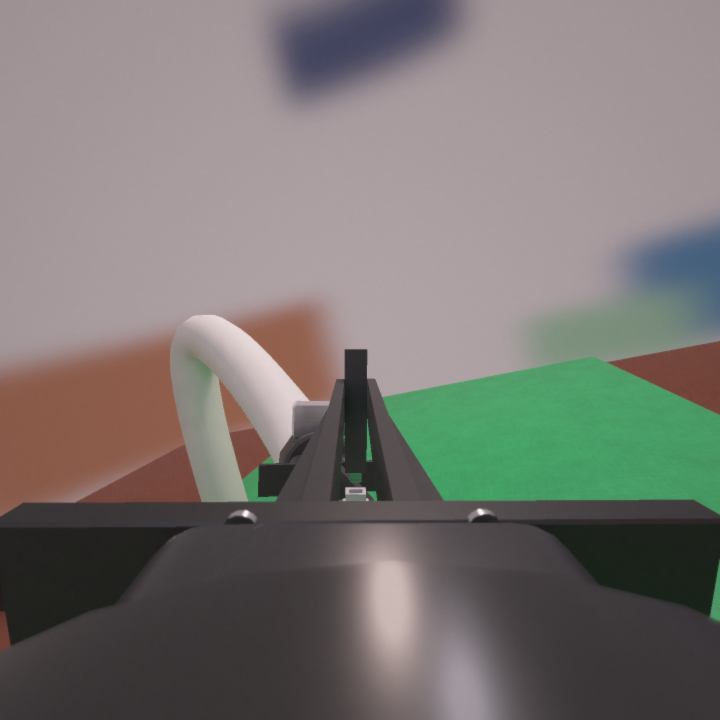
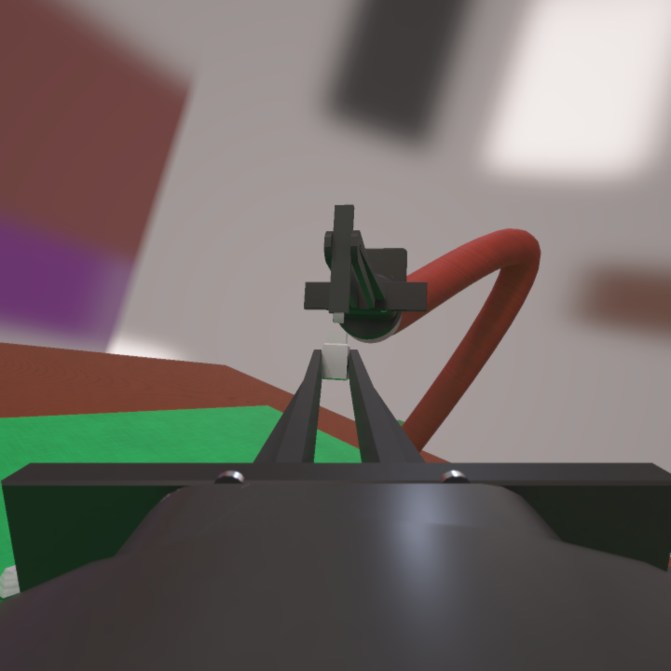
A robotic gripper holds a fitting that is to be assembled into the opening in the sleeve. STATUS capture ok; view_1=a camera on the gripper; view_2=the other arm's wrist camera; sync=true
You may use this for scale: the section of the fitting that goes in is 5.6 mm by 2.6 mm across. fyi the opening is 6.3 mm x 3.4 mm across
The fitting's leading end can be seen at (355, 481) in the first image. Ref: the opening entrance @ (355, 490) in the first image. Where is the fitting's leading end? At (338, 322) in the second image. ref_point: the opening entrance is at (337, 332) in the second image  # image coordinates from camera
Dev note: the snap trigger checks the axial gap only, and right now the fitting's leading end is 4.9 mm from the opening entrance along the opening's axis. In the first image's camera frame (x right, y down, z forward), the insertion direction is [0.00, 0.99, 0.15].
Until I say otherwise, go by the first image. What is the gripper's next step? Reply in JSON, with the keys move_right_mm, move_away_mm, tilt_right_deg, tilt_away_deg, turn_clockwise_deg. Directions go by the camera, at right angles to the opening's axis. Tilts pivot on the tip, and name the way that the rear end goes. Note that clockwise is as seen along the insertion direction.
{"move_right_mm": 0.0, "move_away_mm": 0.0, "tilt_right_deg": 0, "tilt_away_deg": 0, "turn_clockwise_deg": 0}

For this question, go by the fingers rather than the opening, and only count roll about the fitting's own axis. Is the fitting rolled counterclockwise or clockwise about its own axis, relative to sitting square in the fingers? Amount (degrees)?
Hard to tell from this view: probably between 8° clockwise and 31° counterclockwise. A closer look or another angle would help.
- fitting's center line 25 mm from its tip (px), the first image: (355, 430)
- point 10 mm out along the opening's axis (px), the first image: (355, 471)
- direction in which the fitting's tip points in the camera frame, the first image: [0.00, 0.99, 0.15]
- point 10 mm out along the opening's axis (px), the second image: (338, 313)
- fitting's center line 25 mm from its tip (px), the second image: (340, 275)
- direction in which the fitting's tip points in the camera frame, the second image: [-0.06, 0.99, -0.12]
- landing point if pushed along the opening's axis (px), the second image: (337, 332)
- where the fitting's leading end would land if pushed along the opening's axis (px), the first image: (355, 490)

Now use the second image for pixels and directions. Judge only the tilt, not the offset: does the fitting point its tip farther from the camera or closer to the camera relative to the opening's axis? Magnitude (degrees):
0°
